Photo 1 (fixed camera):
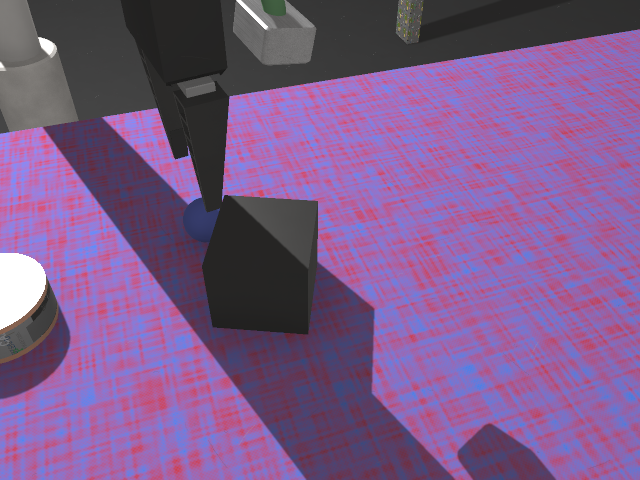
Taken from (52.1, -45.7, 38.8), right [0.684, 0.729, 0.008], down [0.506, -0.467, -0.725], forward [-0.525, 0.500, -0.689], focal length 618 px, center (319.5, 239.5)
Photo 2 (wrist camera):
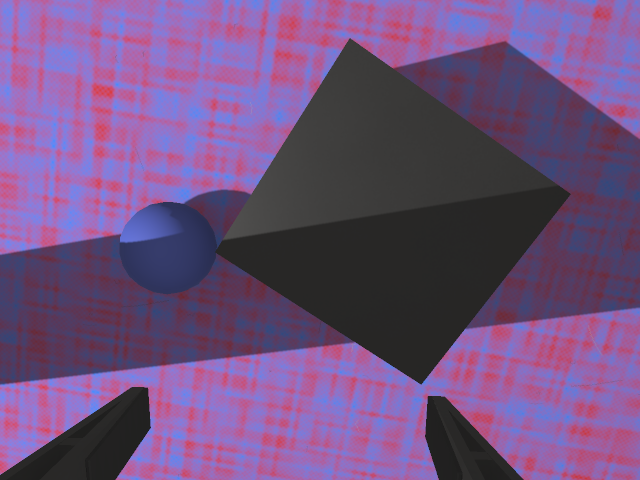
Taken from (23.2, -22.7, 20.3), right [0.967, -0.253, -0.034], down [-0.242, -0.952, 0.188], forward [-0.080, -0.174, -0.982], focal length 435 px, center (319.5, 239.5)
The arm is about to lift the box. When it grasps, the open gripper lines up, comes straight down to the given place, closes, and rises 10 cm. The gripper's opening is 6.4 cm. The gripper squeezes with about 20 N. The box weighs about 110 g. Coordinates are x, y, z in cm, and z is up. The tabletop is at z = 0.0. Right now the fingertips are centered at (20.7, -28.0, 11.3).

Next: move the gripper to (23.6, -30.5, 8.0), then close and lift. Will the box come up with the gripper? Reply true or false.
false

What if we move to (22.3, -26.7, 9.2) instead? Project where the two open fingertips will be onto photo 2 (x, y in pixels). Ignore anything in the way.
(220, 308) and (459, 314)

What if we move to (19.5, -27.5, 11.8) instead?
(82, 410) and (373, 419)
